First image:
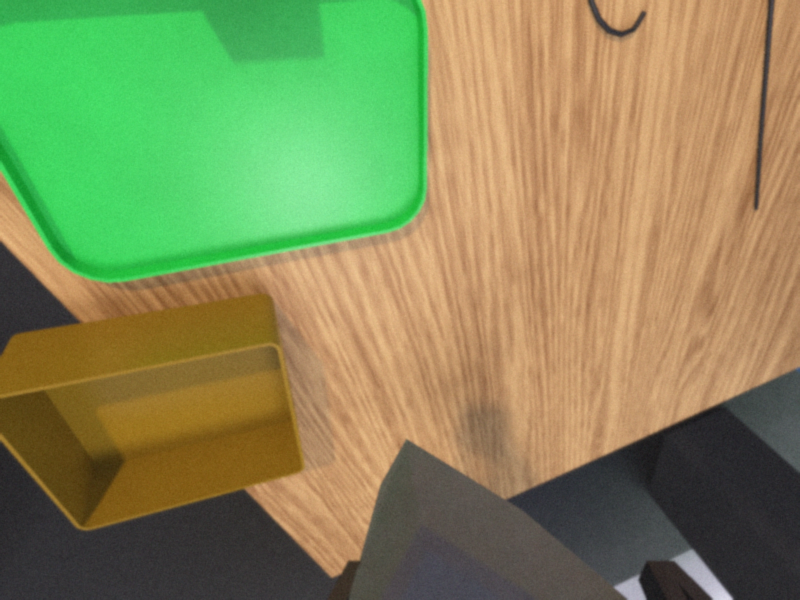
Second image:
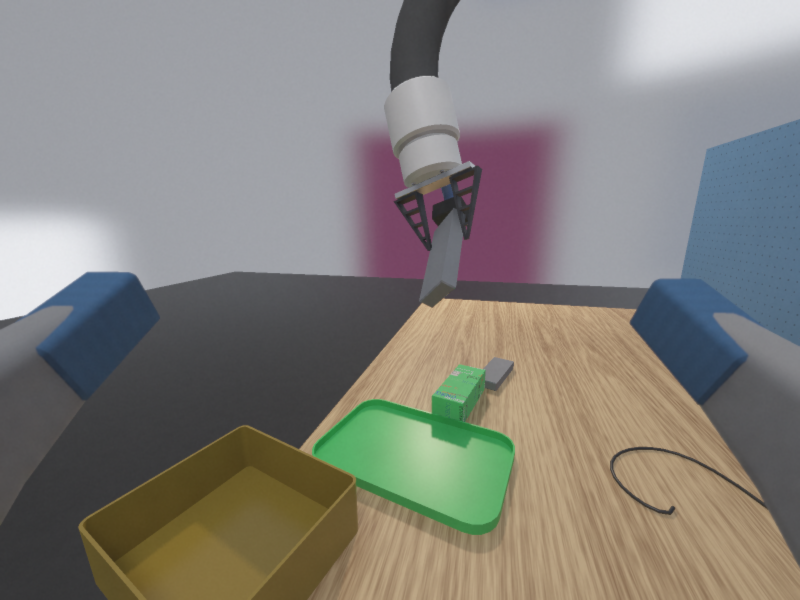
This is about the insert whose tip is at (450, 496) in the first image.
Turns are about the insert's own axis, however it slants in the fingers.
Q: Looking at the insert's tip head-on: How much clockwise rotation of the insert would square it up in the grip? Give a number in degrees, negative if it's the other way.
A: 31
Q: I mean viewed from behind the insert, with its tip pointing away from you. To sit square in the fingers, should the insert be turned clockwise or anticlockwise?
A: Anticlockwise
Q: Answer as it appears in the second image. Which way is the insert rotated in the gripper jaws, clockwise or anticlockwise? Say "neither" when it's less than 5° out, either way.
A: Anticlockwise
